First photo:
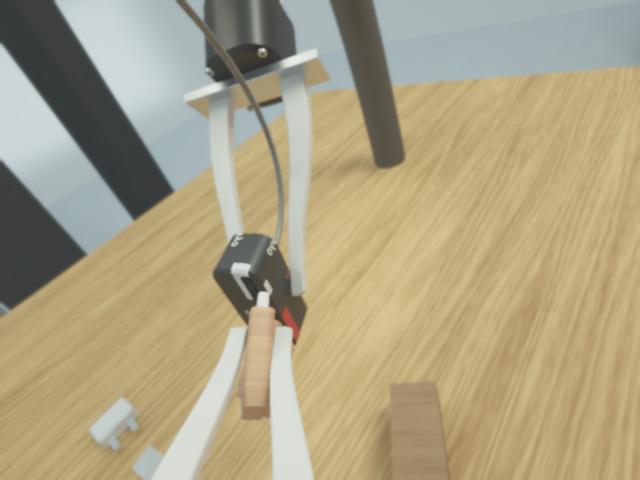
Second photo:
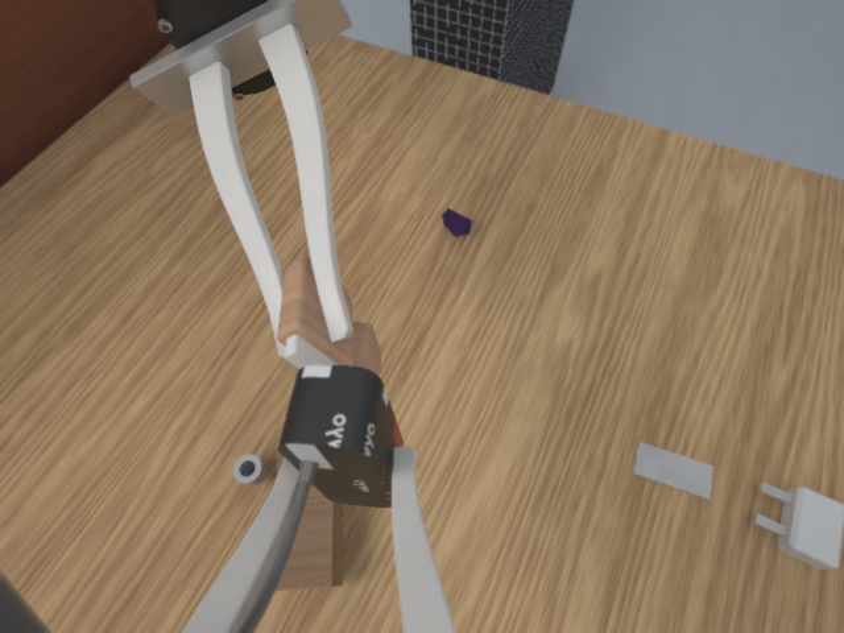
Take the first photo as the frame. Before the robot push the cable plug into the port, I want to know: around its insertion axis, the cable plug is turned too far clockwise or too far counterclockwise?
Too far clockwise
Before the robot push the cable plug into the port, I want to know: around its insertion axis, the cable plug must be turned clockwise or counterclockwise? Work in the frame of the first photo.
Counterclockwise
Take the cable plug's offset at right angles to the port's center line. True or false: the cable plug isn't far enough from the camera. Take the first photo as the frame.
True
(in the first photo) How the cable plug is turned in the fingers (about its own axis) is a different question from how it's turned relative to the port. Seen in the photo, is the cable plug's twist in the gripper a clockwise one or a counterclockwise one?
It's a clockwise twist.
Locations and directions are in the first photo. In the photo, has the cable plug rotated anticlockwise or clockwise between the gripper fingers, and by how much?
It has rotated 11.2° clockwise between the fingers.
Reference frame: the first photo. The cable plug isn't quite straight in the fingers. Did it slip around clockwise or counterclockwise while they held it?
It slipped around clockwise, 11.2 degrees.
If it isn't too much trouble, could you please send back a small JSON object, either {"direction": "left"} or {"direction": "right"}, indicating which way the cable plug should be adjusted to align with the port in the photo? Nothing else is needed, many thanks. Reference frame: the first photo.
{"direction": "left"}
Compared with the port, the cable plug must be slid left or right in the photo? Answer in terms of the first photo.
Left
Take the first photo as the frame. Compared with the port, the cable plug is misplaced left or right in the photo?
Right
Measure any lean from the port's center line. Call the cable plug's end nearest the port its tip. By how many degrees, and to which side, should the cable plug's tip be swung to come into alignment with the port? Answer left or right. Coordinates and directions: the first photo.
16.6 degrees, right
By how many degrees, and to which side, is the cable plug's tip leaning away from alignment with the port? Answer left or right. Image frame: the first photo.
16.6 degrees, left
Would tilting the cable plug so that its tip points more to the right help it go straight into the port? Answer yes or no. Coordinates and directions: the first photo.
yes
